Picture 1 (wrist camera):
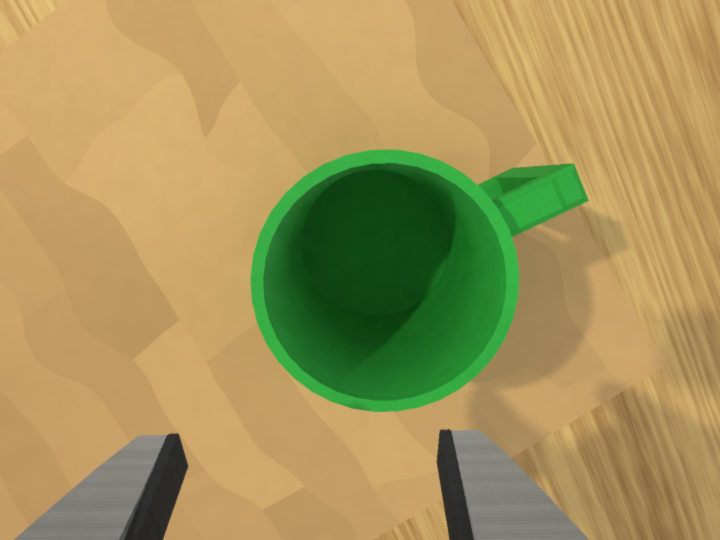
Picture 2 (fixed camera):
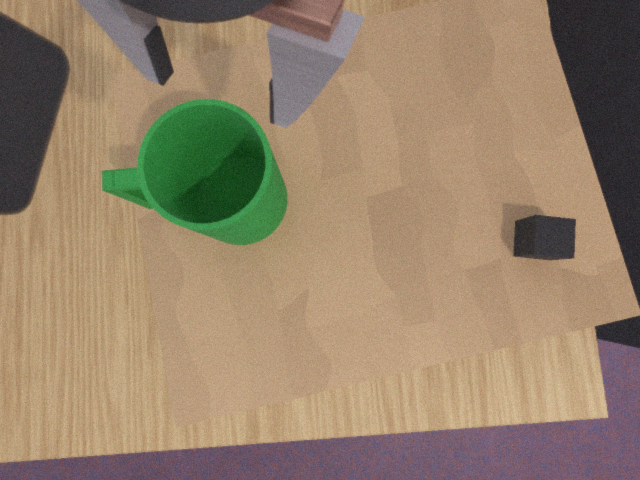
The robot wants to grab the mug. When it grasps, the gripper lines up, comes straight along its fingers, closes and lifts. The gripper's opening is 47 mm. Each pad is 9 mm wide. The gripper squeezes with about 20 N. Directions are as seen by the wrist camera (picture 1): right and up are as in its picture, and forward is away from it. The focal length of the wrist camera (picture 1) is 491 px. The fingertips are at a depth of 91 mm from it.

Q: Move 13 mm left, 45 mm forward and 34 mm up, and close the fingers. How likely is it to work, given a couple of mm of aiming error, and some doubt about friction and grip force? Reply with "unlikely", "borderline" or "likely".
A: likely

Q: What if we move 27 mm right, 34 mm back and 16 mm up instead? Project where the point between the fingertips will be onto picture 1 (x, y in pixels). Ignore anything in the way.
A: (516, 412)

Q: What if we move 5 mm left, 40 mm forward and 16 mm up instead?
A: (307, 333)
